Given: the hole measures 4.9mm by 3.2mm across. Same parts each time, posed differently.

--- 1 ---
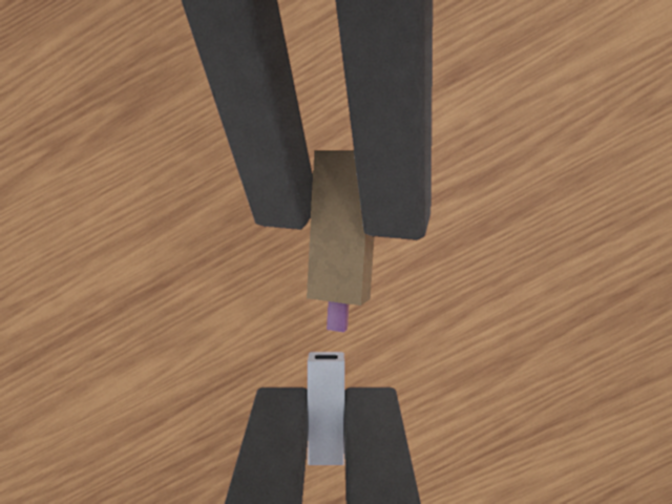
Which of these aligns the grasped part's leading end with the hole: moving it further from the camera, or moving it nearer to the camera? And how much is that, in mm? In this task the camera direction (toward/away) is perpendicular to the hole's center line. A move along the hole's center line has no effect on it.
Further, 0.7 mm

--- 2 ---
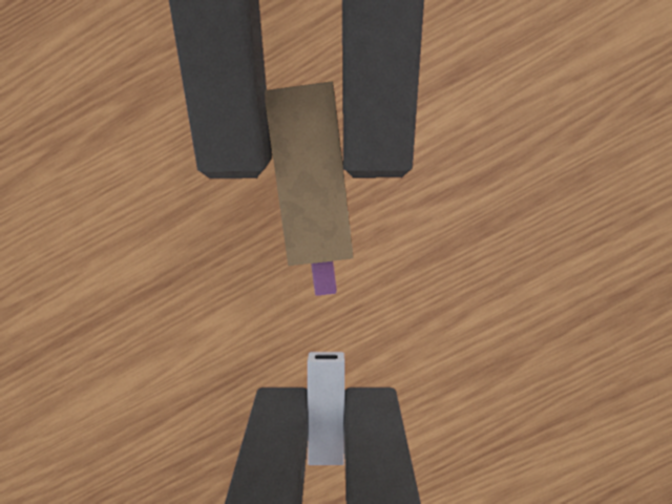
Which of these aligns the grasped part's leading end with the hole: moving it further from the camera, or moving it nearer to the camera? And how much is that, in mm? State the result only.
Further, 10.1 mm

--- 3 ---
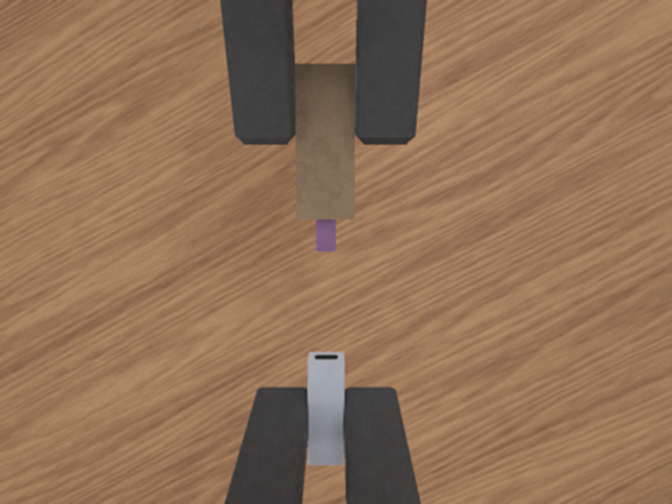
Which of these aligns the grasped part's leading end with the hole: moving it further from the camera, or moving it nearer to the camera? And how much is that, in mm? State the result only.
0.0 mm

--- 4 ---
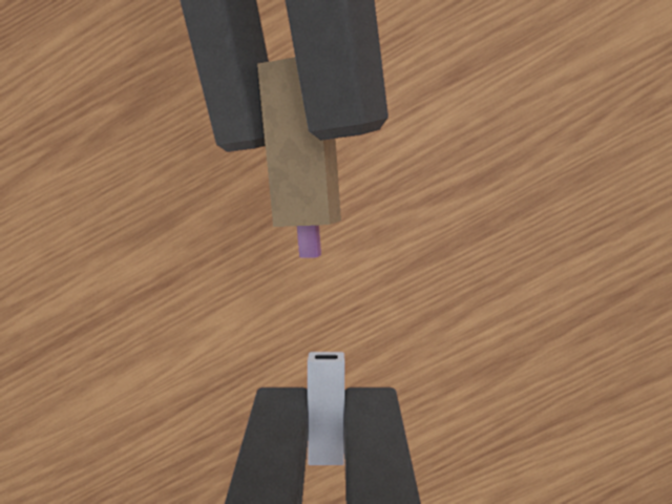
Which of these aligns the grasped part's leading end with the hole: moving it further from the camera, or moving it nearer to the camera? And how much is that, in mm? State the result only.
Further, 3.9 mm

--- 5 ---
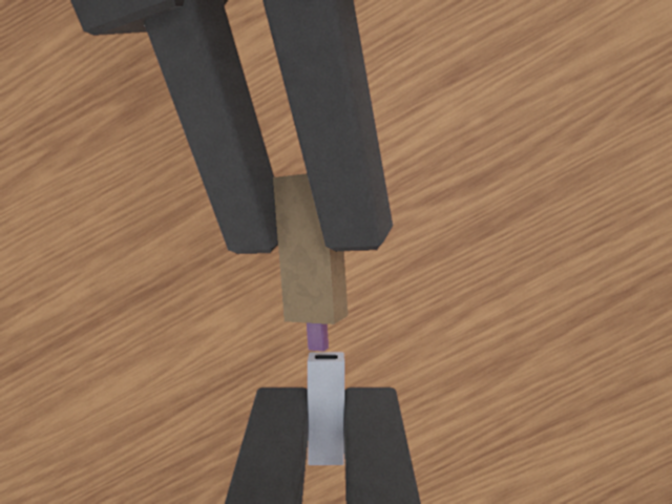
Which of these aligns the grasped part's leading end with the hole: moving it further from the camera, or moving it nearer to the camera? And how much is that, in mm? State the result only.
Nearer, 0.2 mm

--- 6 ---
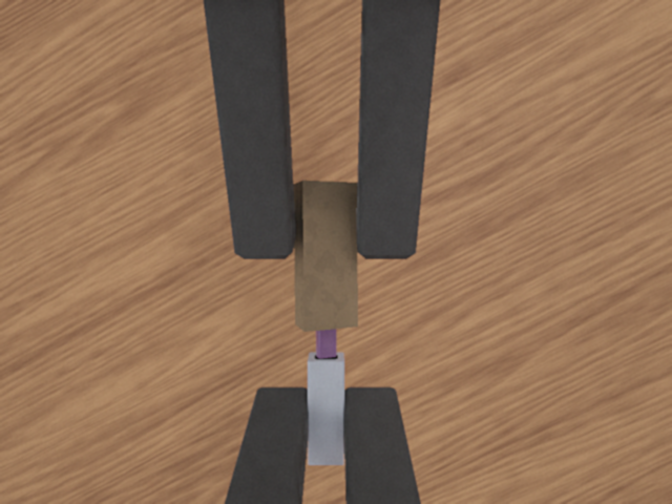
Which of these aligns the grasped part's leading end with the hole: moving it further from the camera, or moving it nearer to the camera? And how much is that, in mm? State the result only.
0.0 mm

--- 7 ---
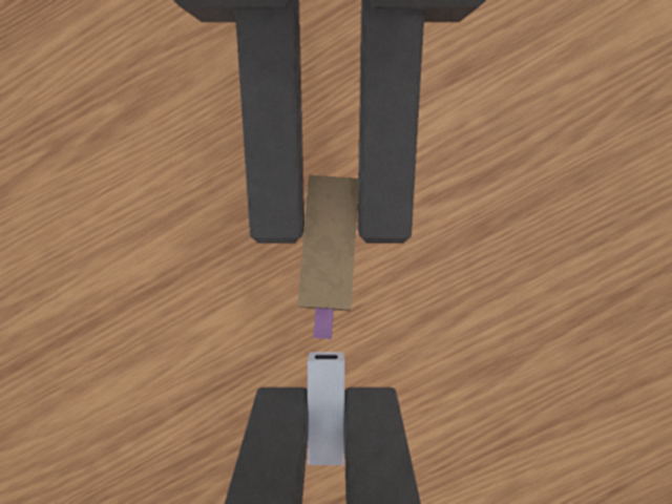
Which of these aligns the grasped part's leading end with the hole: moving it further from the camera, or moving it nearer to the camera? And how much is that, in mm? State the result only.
Nearer, 3.9 mm

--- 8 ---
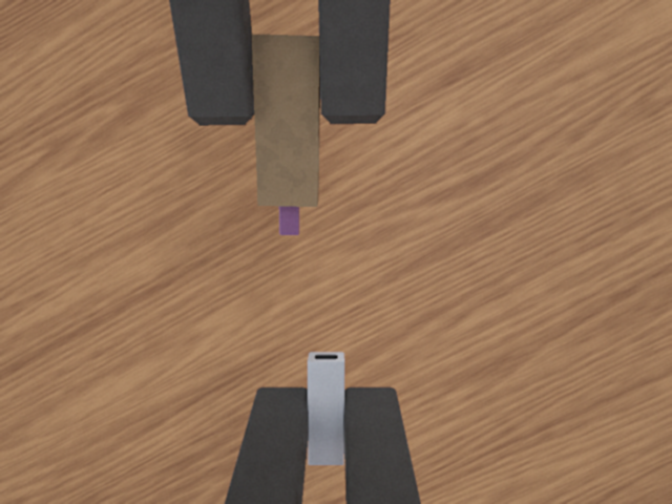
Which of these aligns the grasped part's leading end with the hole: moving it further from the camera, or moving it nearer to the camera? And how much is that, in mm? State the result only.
Nearer, 0.6 mm
